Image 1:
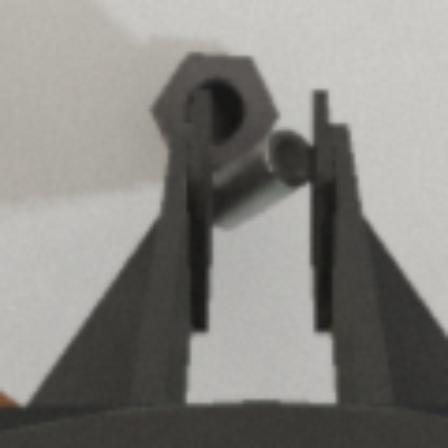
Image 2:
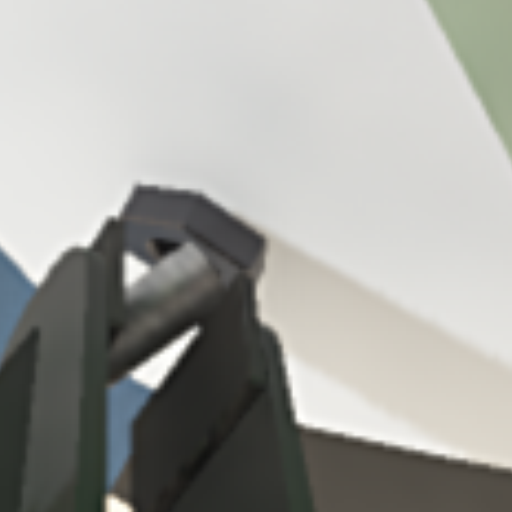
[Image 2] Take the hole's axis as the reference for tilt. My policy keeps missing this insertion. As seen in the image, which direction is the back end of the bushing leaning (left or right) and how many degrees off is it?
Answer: Left, 27.1 degrees
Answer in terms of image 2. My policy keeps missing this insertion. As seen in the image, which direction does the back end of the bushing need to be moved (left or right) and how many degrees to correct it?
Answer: Right, 27.1 degrees
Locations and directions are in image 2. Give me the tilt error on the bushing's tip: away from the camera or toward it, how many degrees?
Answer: Toward the camera, 12.6°
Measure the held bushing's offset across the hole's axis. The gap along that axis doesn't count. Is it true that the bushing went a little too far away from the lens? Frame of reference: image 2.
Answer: No
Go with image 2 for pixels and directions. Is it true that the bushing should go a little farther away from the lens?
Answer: Yes
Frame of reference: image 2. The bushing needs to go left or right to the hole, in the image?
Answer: Left
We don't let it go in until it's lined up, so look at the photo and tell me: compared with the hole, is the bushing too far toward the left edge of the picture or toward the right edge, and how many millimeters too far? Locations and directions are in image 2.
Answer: Toward the right edge, 2.9 mm
